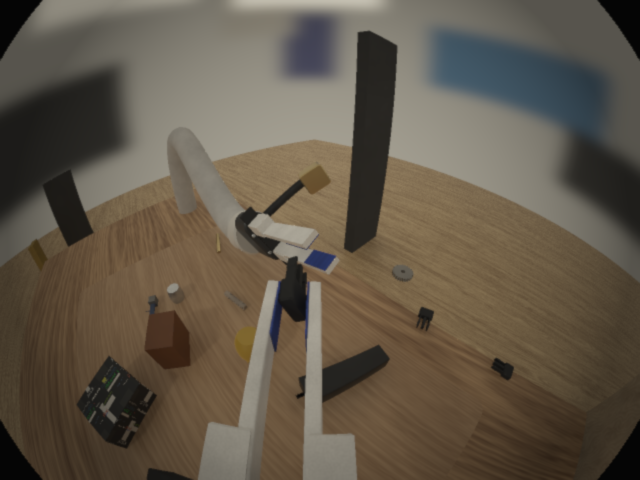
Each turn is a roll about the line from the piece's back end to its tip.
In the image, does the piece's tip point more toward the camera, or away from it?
Away
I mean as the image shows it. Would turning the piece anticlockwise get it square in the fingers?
No
